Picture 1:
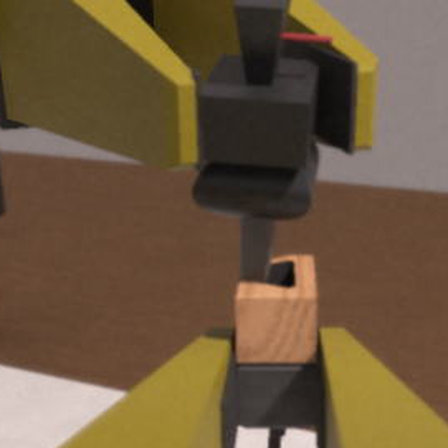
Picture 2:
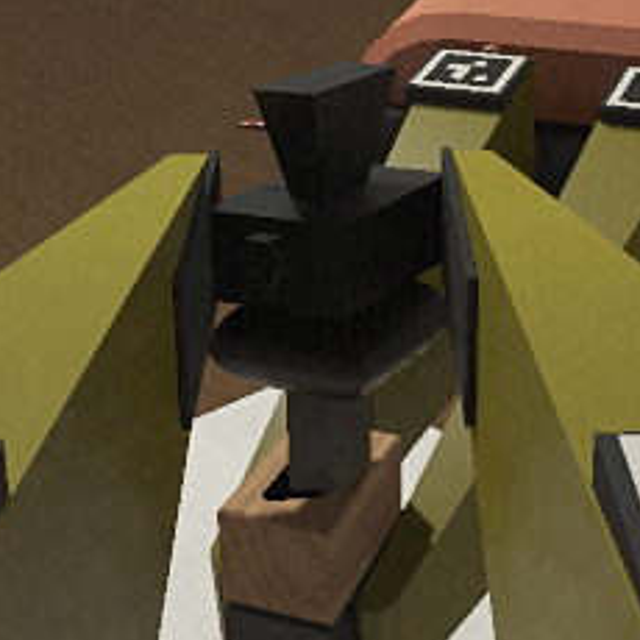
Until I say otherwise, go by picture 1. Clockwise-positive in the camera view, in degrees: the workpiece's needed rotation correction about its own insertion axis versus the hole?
-5°

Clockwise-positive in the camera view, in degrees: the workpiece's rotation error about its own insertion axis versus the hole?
5°

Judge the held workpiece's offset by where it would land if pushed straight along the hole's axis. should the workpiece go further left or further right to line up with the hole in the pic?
further right

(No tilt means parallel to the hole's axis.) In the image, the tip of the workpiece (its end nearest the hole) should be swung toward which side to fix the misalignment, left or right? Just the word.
right

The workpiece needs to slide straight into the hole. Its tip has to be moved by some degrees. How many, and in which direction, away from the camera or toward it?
8 degrees, toward the camera.

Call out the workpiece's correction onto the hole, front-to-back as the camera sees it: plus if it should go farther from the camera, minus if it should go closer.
-1 mm

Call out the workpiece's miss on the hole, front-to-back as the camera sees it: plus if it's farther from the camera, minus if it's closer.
+1 mm
